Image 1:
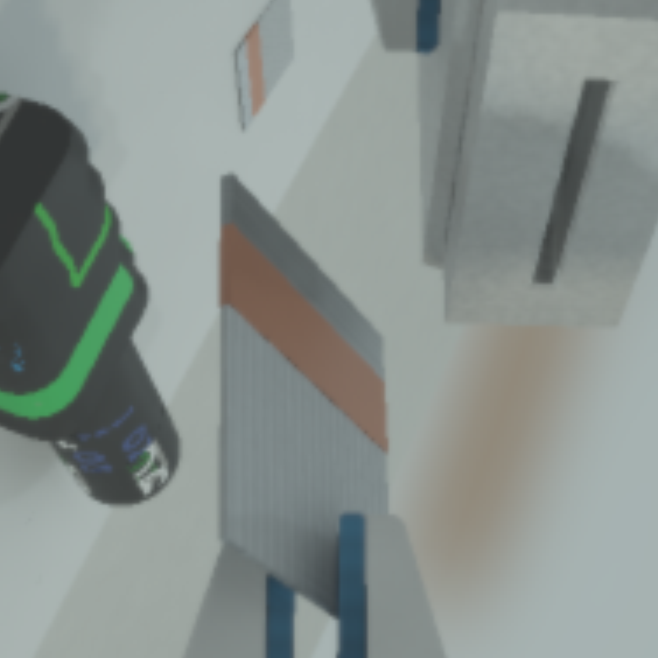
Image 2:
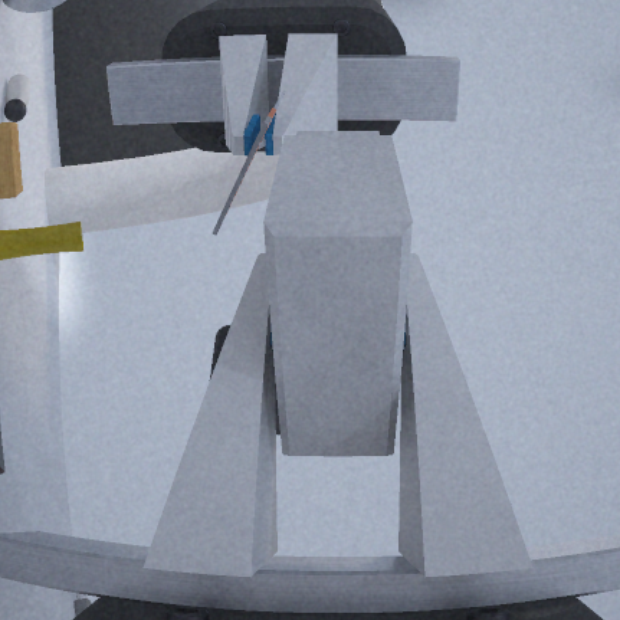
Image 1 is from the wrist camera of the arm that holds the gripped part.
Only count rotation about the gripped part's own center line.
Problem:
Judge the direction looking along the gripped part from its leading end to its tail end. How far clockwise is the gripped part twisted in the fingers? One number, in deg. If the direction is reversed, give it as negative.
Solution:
+27
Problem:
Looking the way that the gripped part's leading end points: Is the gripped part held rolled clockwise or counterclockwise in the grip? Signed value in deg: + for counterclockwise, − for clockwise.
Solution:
+27
